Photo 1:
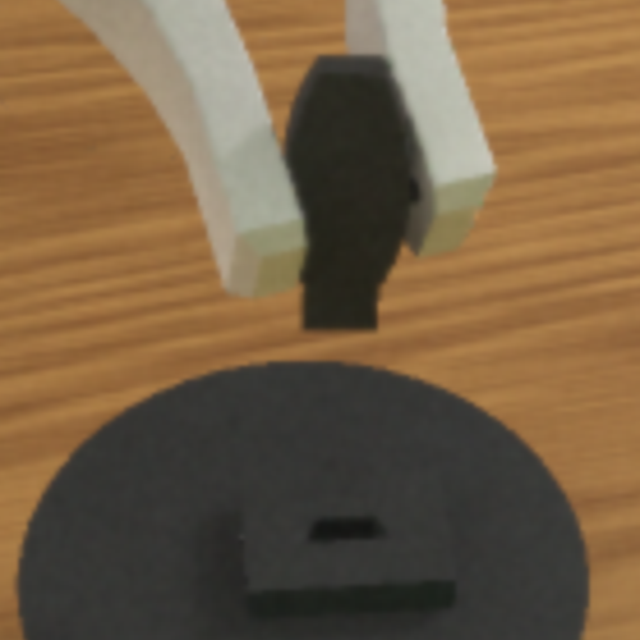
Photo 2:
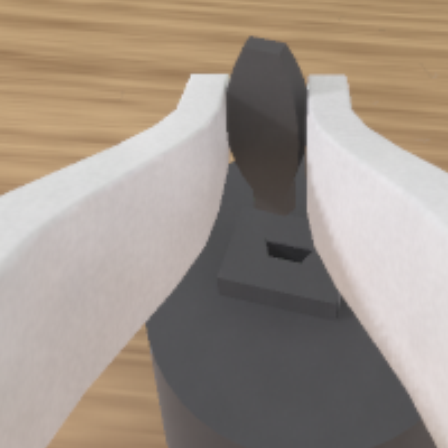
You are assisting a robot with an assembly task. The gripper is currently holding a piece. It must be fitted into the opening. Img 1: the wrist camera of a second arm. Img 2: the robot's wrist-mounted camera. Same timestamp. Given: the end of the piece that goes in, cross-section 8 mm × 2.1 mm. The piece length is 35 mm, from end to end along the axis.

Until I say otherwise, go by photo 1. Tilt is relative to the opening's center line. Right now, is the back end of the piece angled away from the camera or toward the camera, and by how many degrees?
Toward the camera, 3 degrees

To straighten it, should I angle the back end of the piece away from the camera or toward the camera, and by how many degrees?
Away from the camera, 3 degrees

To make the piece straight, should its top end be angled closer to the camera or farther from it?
It should be angled farther from the camera.

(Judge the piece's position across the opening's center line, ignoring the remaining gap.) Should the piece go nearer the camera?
Yes

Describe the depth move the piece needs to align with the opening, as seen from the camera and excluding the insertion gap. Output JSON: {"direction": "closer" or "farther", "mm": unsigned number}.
{"direction": "closer", "mm": 8.6}

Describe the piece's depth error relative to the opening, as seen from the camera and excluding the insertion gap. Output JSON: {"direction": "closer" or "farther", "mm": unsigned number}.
{"direction": "farther", "mm": 8.6}

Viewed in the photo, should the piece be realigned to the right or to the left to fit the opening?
Right

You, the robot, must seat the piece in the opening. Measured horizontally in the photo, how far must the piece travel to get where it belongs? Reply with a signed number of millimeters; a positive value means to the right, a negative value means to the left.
+1.0 mm
